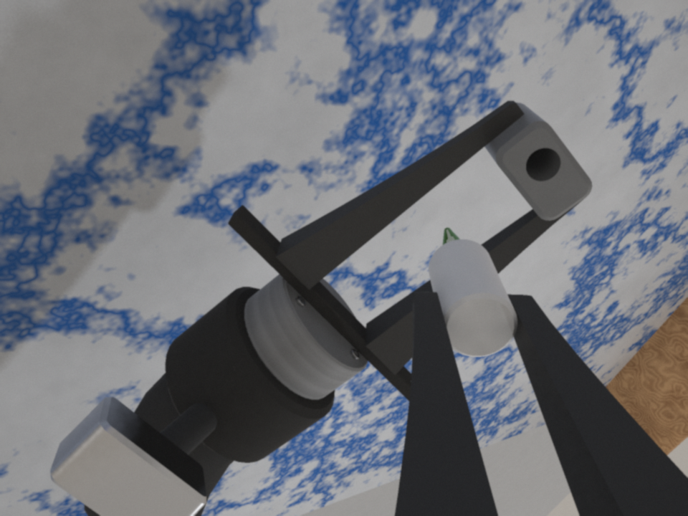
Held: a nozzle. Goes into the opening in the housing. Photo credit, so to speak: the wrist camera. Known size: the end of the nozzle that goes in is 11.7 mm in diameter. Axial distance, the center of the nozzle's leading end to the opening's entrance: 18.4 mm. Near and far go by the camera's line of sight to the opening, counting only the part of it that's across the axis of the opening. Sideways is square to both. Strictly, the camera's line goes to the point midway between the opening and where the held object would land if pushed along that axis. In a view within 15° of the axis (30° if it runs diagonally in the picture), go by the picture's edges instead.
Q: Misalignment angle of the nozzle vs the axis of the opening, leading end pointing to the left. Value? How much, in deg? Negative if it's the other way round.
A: 0
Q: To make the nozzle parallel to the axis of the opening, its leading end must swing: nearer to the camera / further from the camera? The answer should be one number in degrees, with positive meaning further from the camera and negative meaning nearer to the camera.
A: 1
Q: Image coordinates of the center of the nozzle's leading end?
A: (447,230)
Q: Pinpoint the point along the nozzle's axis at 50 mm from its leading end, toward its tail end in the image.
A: (471,301)
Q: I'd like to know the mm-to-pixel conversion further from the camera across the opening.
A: 2.6
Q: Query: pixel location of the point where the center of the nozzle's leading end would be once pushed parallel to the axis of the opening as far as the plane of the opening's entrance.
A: (441,211)
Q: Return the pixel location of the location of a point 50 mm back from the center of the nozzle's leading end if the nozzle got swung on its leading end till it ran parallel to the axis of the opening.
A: (470,300)
